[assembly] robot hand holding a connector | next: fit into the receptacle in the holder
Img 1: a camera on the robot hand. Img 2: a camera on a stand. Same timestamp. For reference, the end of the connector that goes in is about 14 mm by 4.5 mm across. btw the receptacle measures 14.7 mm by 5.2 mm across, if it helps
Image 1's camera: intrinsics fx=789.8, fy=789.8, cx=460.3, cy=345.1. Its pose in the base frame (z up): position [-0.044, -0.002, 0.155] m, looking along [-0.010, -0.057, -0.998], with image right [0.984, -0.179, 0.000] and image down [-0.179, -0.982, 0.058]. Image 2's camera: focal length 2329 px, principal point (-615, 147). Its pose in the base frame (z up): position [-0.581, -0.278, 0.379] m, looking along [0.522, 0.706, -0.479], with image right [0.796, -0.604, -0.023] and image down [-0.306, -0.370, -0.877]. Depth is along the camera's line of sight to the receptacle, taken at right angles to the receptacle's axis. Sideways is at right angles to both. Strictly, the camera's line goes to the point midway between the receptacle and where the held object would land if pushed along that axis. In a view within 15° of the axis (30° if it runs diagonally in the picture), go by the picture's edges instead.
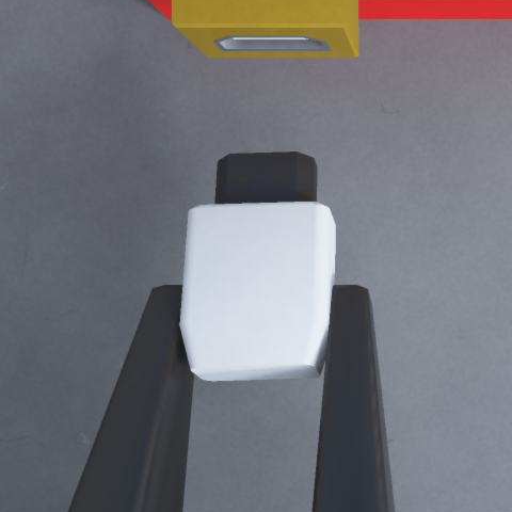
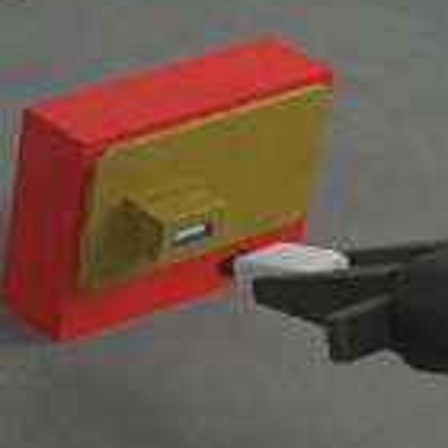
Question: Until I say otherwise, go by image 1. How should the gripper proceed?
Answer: Swing the connector's back end 3° to the right and 20° further from the camera, pivoting on its leading end. Shift the connector 0.9 mm to the right. Then slide it straight in.
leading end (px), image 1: (266, 159)
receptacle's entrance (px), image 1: (271, 43)
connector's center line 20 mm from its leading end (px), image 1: (260, 288)
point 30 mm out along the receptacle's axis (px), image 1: (274, 251)
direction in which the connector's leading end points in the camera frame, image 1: [-0.03, -0.96, 0.29]
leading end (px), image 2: (234, 260)
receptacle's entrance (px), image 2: (192, 233)
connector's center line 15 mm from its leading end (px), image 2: (276, 267)
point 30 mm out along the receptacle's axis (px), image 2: (272, 283)
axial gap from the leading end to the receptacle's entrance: 16.7 mm
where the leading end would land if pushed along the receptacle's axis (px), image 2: (190, 233)
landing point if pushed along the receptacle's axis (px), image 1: (265, 42)
